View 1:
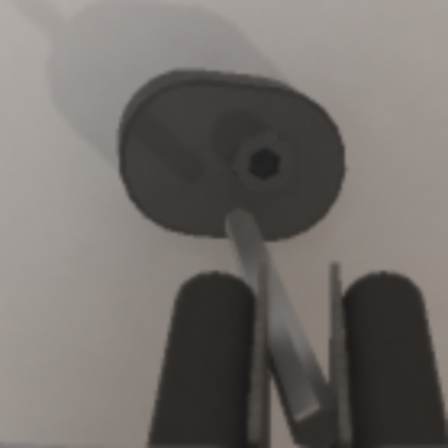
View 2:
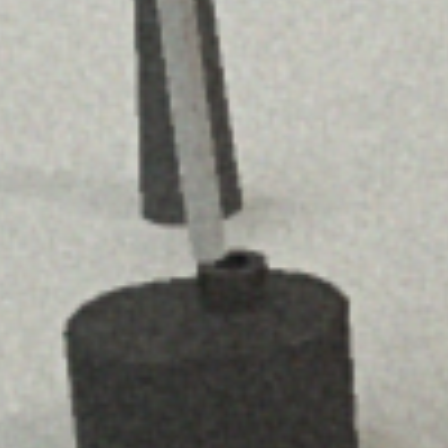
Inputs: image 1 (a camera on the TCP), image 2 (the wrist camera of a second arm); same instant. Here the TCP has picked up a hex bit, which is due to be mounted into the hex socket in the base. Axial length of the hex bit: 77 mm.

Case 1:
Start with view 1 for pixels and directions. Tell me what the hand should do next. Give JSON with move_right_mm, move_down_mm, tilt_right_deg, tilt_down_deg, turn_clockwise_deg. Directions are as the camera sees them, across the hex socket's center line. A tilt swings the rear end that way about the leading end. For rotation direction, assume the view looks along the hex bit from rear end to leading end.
{"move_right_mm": 4.3, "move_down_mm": -7.6, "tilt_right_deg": 2, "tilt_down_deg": 0, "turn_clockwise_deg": 7}
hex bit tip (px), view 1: (238, 222)
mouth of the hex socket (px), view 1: (264, 164)
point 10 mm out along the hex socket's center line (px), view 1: (274, 175)
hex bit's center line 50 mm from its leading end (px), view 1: (278, 326)
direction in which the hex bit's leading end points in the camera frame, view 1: [-0.13, -0.07, 0.99]
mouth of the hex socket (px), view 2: (231, 262)
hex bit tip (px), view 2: (209, 257)
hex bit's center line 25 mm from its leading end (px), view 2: (182, 52)
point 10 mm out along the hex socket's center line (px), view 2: (225, 184)
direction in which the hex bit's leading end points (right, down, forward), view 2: [0.14, 0.90, 0.41]
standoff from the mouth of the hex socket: 4 mm
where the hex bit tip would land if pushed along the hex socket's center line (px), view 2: (211, 290)
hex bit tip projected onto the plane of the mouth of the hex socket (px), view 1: (235, 215)
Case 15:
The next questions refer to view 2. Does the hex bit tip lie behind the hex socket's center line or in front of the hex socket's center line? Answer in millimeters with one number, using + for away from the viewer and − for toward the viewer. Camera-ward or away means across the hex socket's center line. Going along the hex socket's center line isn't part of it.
-8
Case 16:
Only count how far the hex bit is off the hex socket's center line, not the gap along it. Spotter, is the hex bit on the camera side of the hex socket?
Yes
